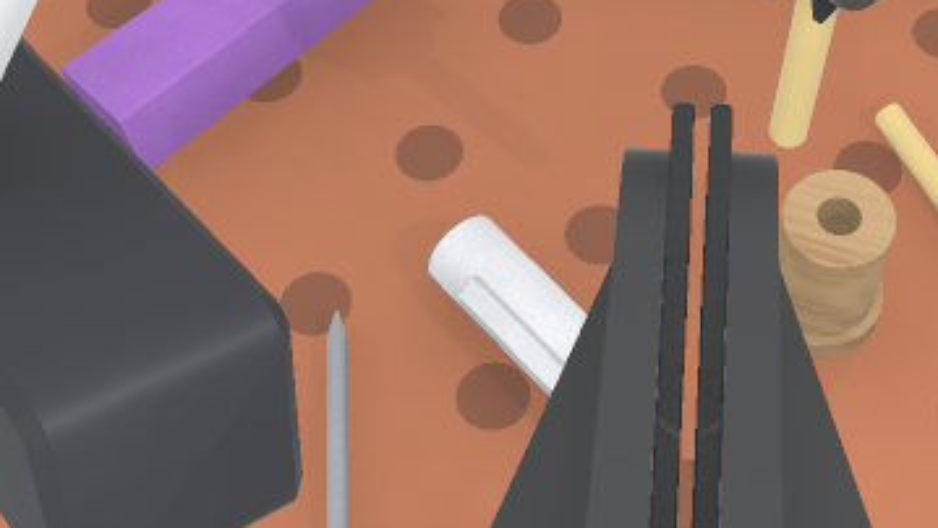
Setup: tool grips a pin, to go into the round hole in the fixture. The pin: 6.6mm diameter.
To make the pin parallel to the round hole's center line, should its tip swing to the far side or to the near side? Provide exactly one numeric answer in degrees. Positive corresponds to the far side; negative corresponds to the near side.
+3
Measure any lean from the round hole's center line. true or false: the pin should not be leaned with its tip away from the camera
false
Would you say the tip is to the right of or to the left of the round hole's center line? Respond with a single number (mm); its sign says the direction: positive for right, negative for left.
-12
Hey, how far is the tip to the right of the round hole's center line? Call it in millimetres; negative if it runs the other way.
-12
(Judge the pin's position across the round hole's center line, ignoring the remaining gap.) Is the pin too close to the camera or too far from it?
Too close
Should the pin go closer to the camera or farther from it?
Farther
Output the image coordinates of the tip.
[787, 132]
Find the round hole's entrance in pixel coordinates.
[839, 216]
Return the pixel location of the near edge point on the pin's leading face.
[784, 147]
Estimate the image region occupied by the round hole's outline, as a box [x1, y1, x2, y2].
[817, 197, 861, 235]
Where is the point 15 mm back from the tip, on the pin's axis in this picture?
[800, 77]
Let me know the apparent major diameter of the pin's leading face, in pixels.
38 px
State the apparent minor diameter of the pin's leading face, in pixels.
30 px
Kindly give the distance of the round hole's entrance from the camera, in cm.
28.2 cm
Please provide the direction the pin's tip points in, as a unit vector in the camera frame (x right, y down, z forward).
[-0.05, 0.53, 0.85]
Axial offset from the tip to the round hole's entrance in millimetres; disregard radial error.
30 mm
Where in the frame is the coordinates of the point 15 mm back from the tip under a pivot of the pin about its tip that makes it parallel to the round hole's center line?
[796, 80]
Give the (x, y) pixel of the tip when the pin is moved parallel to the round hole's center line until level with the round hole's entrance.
[772, 222]
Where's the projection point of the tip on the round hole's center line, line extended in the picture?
[861, 126]
